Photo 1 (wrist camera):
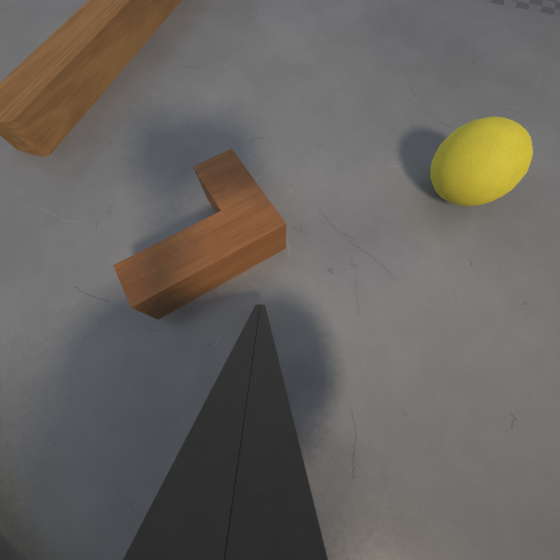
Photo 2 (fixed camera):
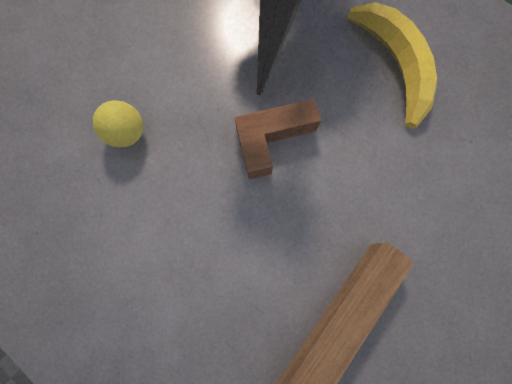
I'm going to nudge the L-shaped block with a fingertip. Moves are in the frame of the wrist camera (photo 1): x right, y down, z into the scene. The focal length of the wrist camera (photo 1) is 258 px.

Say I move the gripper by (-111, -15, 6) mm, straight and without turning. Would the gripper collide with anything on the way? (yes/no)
yes

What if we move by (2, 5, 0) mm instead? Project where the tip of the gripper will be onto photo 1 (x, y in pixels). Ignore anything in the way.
(266, 322)
